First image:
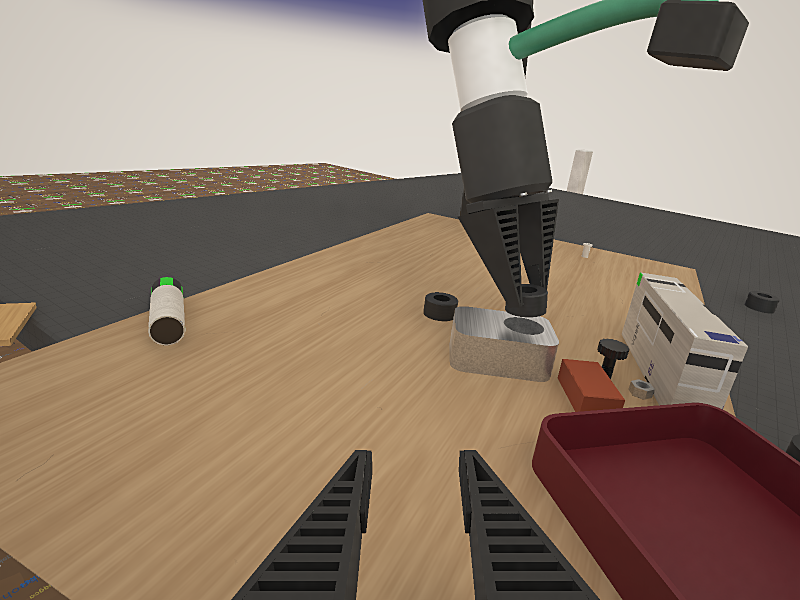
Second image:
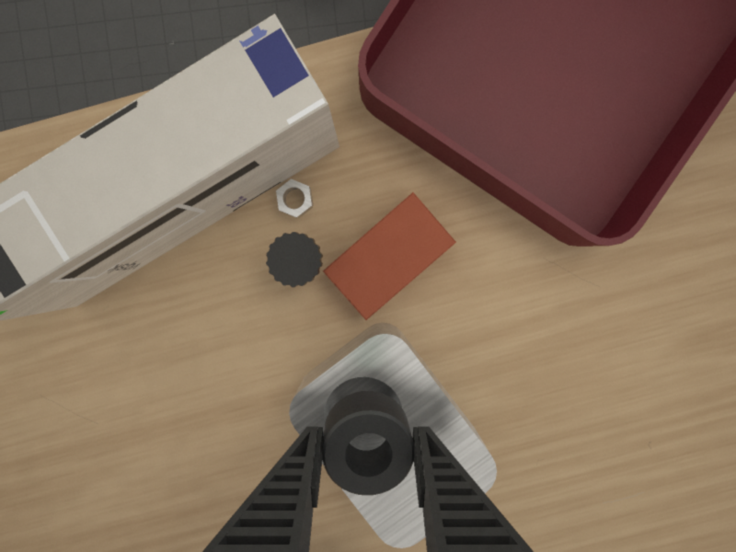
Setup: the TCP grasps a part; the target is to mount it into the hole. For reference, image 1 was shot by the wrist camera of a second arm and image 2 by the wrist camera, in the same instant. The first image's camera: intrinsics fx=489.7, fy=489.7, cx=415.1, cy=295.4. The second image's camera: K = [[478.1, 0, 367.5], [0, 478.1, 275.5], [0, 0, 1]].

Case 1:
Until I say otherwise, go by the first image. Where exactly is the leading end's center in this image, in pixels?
(525, 310)
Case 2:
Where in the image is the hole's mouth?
(523, 325)
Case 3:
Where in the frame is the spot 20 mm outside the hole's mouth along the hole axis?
(529, 299)
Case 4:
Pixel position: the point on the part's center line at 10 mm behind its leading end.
(526, 296)
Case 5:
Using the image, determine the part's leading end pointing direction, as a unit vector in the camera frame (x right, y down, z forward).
[0.02, 0.95, 0.32]
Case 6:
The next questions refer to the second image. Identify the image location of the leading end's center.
(366, 430)
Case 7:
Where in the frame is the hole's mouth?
(363, 416)
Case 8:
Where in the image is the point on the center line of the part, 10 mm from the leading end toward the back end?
(368, 446)
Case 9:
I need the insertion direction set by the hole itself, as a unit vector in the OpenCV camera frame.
[0.00, -0.05, 1.00]
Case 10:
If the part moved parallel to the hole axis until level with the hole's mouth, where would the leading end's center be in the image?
(366, 417)
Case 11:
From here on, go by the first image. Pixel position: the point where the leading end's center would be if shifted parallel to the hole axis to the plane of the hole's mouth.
(522, 325)
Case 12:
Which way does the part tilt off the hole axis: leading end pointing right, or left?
right
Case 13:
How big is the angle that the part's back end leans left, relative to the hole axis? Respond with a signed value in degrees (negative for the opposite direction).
+8
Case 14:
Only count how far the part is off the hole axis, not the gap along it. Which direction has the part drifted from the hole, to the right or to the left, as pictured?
It has drifted to the left.
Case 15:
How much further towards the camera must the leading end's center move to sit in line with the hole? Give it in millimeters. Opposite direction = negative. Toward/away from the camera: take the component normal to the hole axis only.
-1
